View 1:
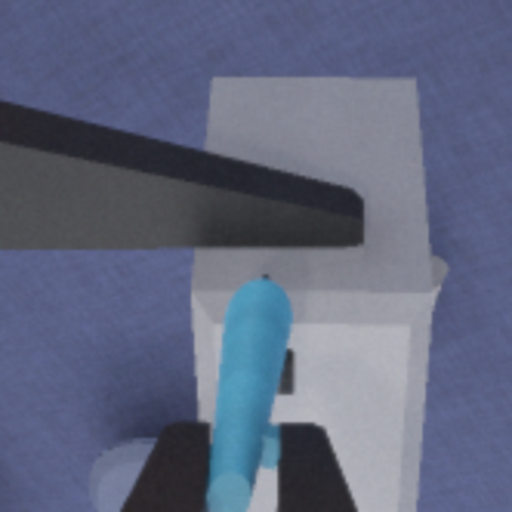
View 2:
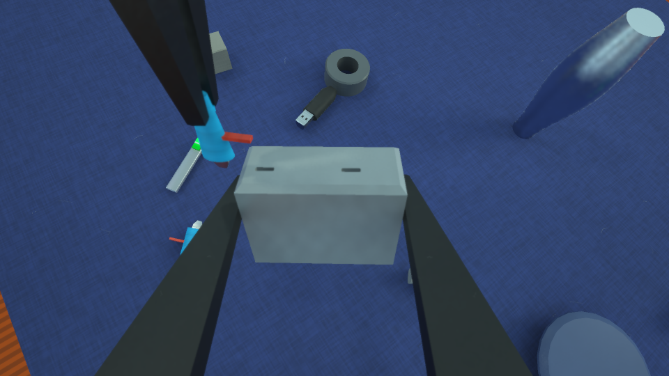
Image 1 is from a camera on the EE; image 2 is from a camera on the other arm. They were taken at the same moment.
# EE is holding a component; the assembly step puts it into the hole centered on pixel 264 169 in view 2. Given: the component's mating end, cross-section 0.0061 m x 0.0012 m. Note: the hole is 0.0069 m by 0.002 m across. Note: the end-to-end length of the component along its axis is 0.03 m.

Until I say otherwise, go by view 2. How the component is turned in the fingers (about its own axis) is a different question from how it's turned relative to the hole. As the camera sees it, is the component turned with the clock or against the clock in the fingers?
with
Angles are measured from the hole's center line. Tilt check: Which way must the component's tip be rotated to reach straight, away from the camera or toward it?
The tip must be rotated 4° toward the camera.
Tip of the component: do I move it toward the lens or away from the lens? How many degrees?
Toward the lens, 4°
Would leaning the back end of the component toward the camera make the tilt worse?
Yes
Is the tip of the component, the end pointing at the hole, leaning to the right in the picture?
Yes
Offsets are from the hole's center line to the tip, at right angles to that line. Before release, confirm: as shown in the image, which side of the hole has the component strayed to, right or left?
Left
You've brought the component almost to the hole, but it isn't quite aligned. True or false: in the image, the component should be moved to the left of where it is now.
False
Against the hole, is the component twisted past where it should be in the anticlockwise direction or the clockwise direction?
clockwise
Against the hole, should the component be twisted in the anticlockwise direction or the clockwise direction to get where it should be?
anticlockwise
